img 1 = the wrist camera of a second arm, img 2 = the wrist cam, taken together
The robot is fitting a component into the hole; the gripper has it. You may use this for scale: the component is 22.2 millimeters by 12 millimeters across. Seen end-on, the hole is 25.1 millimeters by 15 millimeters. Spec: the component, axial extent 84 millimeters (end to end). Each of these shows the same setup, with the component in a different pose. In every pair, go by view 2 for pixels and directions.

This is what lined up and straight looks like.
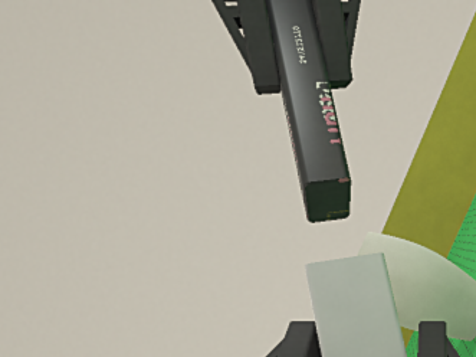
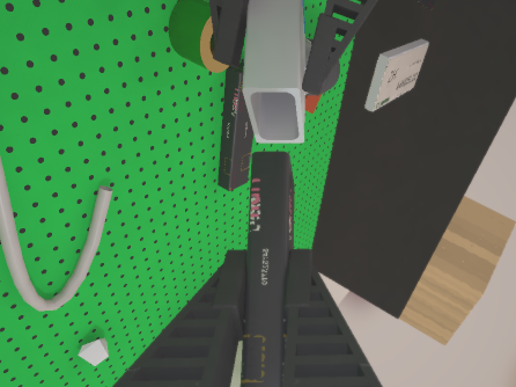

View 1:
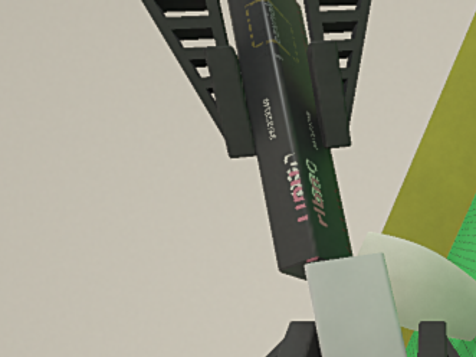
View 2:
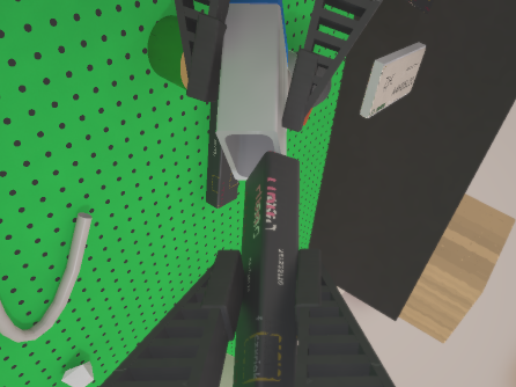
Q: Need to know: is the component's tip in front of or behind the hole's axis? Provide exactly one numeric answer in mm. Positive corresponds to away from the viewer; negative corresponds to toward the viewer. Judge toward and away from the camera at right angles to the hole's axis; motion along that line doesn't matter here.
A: 2

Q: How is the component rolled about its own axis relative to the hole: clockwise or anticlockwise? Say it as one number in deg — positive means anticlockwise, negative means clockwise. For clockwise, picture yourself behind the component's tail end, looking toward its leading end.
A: -29

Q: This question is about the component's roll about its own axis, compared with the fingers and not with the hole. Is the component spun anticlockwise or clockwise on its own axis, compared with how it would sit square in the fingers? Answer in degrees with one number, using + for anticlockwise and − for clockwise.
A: -29
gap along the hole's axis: 3 mm

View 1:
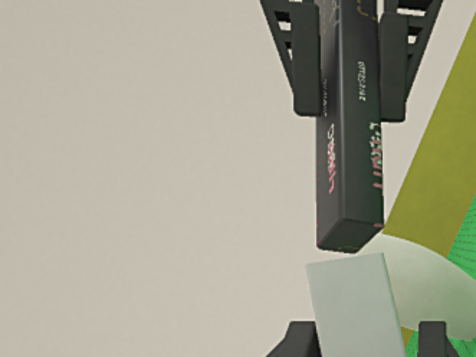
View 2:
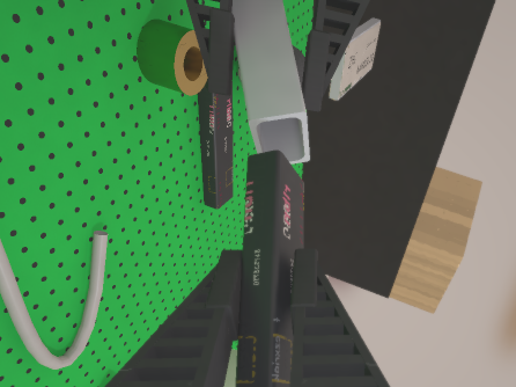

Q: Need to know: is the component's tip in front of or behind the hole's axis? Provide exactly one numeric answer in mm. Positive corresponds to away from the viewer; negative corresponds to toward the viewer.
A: 0

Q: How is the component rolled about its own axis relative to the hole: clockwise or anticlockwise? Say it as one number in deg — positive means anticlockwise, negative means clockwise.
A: 18

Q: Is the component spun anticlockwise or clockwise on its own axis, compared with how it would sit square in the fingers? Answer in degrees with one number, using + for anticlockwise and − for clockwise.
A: 18
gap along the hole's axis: 10 mm

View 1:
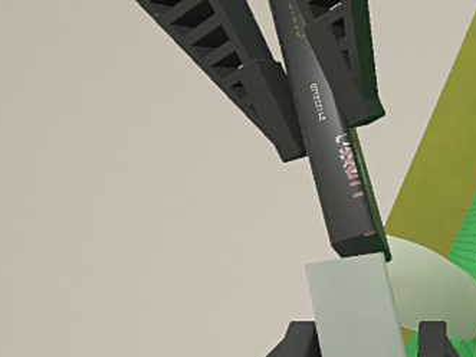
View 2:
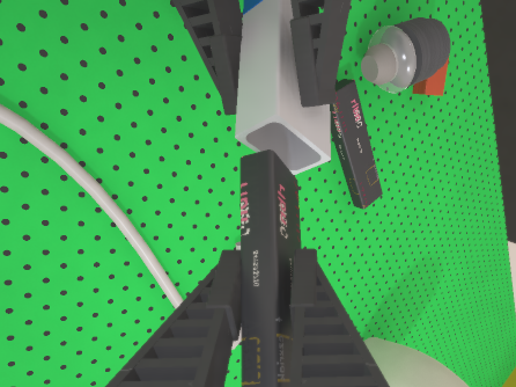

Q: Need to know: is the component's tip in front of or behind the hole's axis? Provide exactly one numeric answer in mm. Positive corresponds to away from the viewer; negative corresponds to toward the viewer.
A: 4

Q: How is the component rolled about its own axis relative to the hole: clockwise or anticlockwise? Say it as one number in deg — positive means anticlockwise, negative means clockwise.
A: -17

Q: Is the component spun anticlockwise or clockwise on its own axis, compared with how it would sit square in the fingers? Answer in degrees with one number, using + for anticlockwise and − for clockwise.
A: 18
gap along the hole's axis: 6 mm
